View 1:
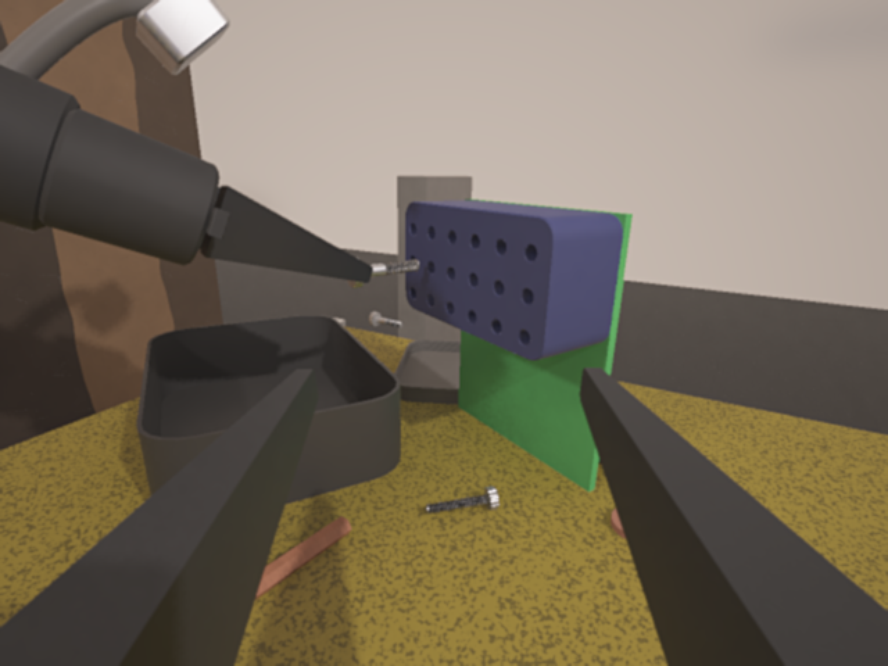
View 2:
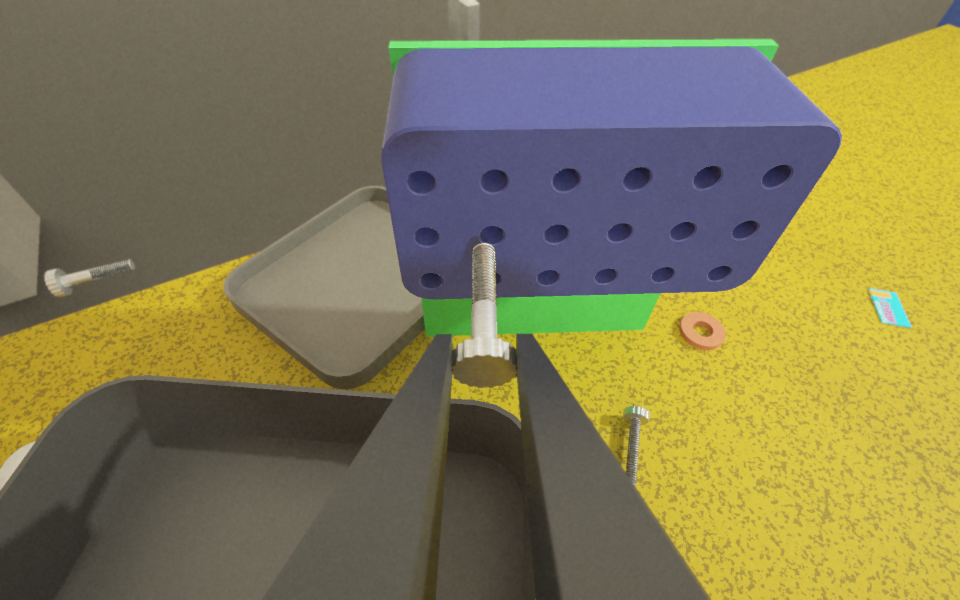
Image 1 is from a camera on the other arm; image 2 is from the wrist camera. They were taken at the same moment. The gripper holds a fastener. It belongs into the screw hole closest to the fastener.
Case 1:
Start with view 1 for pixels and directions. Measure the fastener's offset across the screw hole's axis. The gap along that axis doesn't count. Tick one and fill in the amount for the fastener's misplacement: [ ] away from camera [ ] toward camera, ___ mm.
Away from camera, 3.0 mm
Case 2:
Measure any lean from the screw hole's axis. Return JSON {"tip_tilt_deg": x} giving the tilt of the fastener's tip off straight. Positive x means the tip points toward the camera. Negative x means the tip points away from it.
{"tip_tilt_deg": 3}
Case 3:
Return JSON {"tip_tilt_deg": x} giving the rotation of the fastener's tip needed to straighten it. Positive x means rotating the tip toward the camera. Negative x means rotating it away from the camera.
{"tip_tilt_deg": -3}
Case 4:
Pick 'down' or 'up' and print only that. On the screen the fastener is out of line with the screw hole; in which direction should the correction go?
down
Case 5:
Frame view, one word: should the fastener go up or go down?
down
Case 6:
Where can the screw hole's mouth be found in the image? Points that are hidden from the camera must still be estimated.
[430, 267]
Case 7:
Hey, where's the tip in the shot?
[416, 265]
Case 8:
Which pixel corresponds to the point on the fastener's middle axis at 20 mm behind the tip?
[390, 268]
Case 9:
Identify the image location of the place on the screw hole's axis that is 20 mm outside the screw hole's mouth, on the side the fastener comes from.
[406, 270]
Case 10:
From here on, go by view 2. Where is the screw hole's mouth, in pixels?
[491, 236]
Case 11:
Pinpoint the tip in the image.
[483, 250]
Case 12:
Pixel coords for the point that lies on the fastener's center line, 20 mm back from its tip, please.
[484, 294]
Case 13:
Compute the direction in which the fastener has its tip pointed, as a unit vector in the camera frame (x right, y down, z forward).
[0.00, -0.78, 0.62]
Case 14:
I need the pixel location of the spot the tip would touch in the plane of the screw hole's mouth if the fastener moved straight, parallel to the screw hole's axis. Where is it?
[482, 232]
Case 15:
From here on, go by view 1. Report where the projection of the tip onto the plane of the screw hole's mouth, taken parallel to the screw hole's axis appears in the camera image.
[428, 264]
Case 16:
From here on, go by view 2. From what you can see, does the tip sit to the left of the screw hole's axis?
Yes
